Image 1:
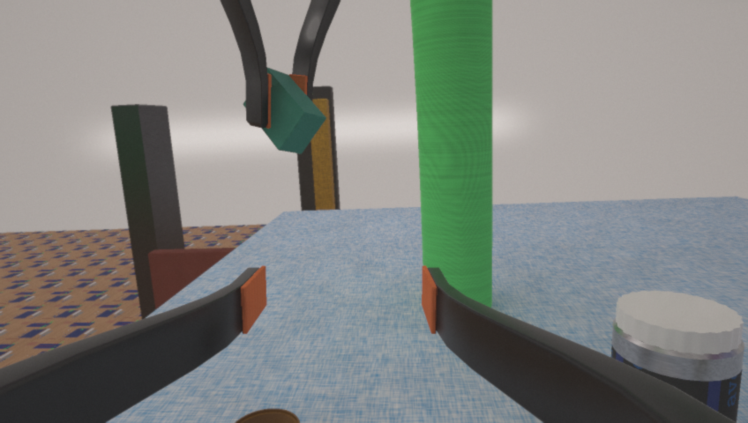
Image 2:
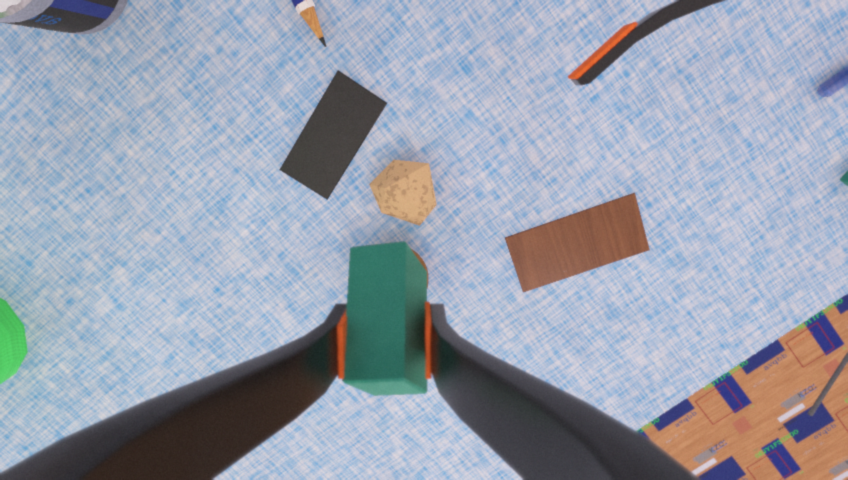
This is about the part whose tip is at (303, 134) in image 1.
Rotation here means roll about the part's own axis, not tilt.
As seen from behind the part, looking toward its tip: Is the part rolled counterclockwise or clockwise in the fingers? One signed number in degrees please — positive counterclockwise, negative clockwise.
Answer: 15
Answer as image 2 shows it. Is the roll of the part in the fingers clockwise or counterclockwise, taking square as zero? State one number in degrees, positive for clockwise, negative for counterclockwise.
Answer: -15
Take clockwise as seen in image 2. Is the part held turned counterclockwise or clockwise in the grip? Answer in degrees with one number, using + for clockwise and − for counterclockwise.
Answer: -15
